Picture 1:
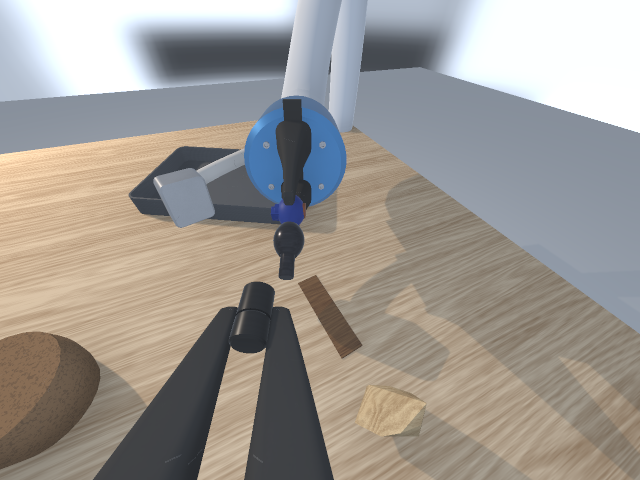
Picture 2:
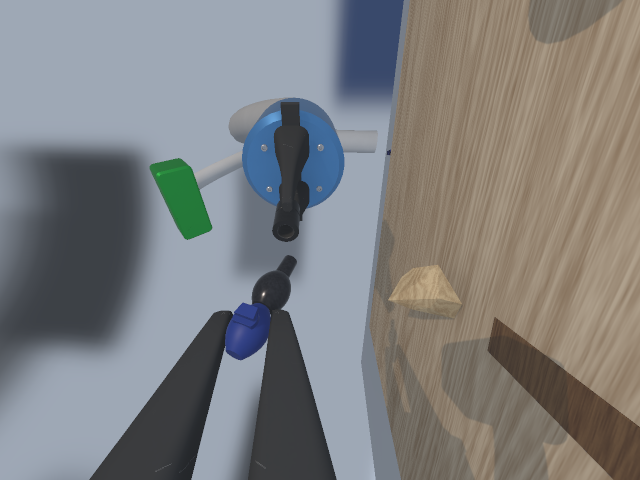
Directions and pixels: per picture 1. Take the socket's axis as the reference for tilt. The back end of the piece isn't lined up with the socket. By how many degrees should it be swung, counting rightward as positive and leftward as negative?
+3°
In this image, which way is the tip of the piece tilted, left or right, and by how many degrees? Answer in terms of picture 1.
Right, 3 degrees
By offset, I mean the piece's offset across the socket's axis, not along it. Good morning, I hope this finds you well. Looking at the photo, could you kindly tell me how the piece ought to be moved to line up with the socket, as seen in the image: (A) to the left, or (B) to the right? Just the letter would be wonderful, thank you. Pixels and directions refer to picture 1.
A
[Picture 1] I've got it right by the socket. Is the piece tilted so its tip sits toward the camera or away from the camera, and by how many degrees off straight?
Tip away from the camera, 21°
